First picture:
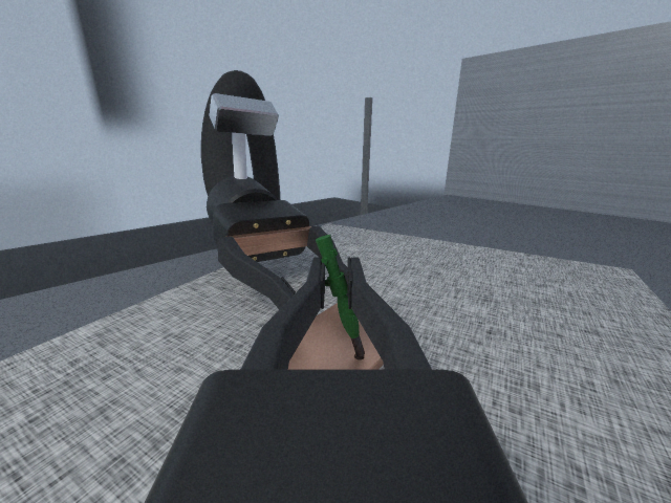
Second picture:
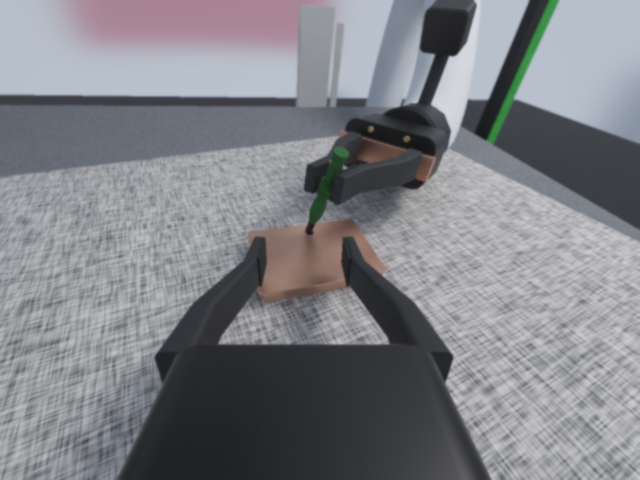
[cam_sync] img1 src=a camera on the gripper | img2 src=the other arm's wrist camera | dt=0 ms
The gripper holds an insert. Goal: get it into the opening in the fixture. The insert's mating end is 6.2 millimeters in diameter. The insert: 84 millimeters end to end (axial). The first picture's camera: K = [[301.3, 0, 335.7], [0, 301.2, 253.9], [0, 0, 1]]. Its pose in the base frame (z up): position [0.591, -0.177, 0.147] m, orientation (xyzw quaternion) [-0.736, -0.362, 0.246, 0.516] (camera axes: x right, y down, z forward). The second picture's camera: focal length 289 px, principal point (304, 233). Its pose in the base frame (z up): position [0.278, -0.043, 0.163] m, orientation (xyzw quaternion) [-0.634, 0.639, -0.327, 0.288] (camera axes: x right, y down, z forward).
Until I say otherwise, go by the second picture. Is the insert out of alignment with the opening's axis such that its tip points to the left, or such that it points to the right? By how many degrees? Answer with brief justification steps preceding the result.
Tip at (308, 231)
50 mm back along its center line: (325, 190)
If it were straight, that would be at (312, 177)
The difference has a component of 14.0 px to the right
At about 1.39 px/mm, that's 14.0 / 1.39 = 10.1 mm
Its tail end leans asin(10.1 / 50) = 12° that way, so its tip points to the left
Final answer: left, 12°

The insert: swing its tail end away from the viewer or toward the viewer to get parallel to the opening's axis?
away
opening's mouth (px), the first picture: (359, 356)
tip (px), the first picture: (360, 354)
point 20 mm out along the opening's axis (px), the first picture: (360, 331)
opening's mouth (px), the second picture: (309, 232)
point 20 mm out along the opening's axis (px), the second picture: (311, 212)
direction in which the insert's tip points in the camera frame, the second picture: [-0.23, 0.58, 0.78]
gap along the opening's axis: 1.2 mm
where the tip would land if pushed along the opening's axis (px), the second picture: (308, 232)
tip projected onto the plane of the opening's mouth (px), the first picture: (360, 355)

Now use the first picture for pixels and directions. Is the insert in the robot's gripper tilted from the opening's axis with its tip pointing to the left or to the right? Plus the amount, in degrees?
right, 18°

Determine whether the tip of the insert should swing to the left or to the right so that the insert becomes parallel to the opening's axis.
left
